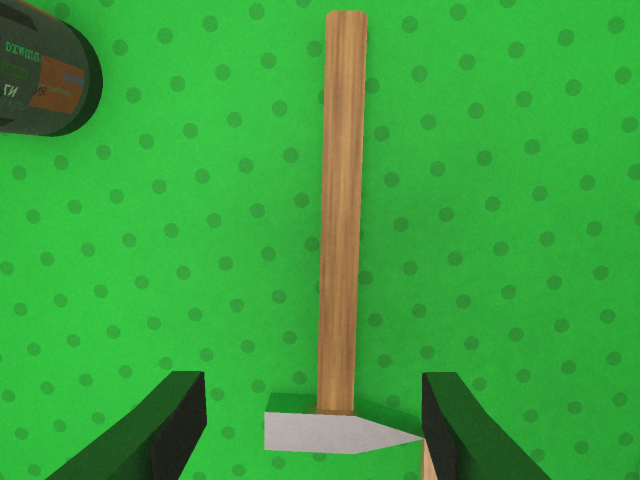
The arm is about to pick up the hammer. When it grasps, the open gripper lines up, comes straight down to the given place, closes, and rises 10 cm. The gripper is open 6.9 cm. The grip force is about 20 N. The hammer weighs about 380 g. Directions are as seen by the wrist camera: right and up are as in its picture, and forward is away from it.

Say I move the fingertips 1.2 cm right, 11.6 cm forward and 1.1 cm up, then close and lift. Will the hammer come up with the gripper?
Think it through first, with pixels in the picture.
Open fingertips: (276, 311) and (398, 310)
Their height above the table: 2.1 cm
Way in: clear.
Between the pads: nothing. They close 0.3 cm short of it.
Answer: No.
